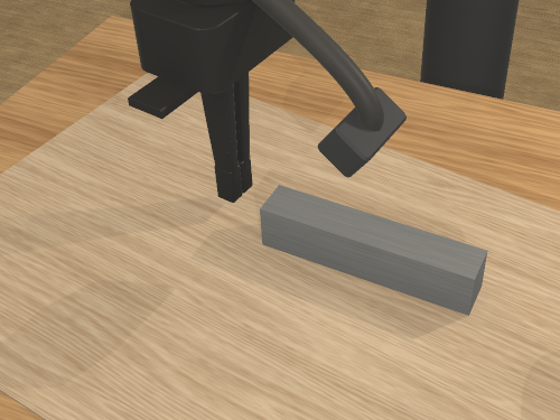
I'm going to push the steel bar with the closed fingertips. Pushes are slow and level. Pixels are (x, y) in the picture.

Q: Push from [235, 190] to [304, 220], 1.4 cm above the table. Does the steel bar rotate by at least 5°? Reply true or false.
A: false
